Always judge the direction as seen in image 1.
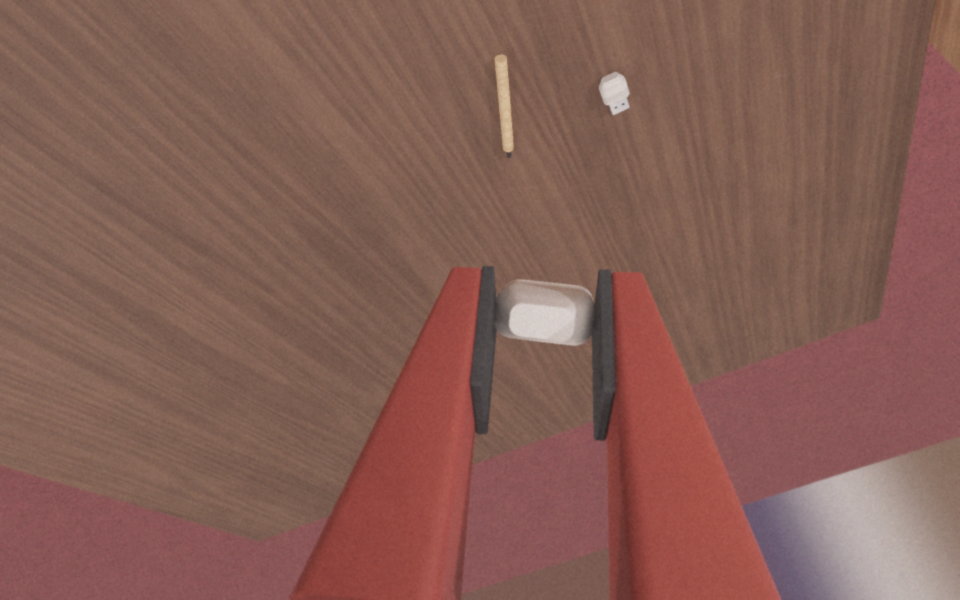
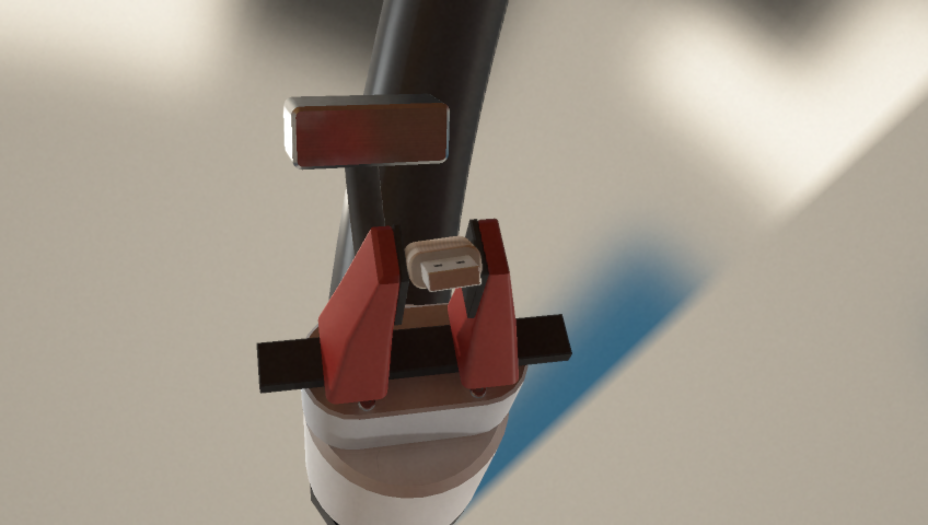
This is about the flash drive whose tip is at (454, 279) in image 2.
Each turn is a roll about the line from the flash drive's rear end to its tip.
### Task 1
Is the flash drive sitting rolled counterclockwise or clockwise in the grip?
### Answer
clockwise
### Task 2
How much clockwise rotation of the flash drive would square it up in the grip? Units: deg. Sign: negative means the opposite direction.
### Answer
-4
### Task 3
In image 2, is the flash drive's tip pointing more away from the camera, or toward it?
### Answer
toward
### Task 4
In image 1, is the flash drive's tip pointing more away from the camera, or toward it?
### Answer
away
